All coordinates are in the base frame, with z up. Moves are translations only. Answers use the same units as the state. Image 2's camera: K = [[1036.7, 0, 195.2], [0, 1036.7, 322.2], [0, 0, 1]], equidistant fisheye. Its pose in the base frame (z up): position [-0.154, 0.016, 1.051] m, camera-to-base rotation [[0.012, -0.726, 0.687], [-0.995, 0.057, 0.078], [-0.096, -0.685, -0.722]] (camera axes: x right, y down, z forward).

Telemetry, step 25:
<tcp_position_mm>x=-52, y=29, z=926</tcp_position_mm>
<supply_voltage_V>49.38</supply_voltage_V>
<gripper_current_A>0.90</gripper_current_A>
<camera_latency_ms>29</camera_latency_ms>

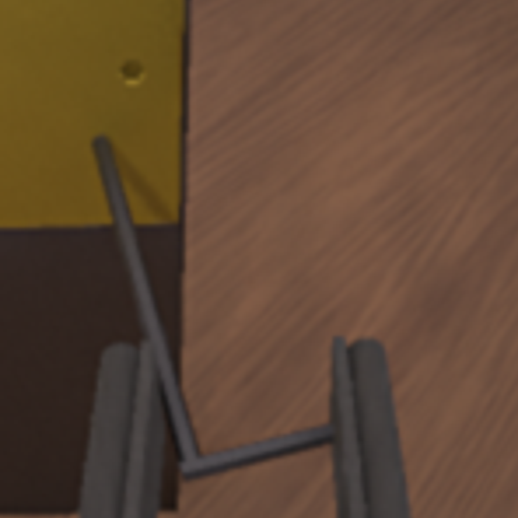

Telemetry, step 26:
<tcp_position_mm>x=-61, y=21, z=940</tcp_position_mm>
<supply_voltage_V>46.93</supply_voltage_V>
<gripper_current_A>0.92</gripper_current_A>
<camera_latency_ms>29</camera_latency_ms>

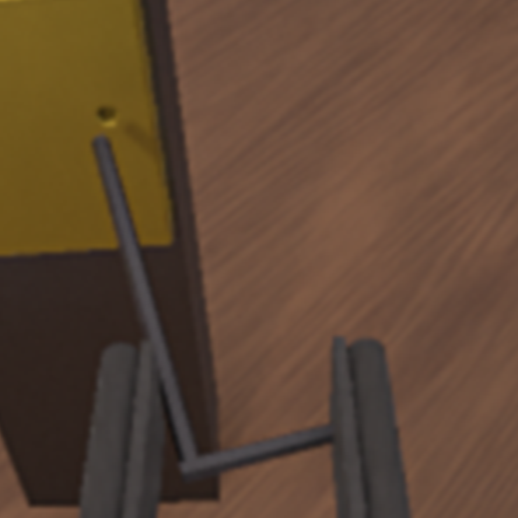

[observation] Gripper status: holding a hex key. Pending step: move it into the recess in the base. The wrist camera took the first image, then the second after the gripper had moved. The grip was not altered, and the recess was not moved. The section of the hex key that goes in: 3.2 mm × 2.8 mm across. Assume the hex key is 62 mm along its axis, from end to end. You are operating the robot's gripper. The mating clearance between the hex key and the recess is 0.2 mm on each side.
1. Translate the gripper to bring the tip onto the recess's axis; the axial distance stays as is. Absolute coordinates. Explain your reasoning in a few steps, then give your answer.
Now at x=-61, y=21, z=940
Move by x=0, y=0, z=-3
x: -61 + 0 = -61
y: 21 + 0 = 21
z: 940 - 3 = 937
Answer: x=-61, y=21, z=937

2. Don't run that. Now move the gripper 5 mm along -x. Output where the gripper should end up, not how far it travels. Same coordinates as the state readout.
x=-66, y=21, z=940

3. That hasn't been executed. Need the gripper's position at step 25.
x=-52, y=29, z=926
